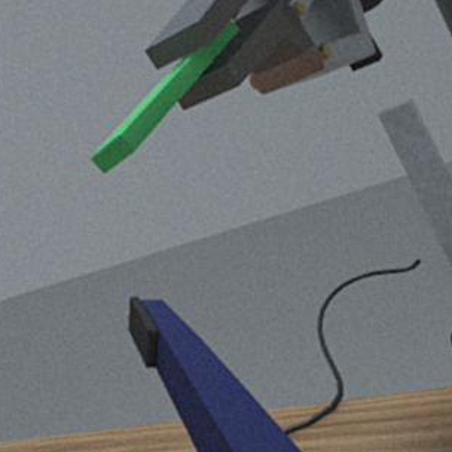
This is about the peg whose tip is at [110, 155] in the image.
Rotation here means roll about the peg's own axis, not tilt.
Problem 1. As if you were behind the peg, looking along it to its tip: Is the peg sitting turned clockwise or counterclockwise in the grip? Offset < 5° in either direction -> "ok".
clockwise
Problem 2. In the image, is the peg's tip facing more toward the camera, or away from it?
toward
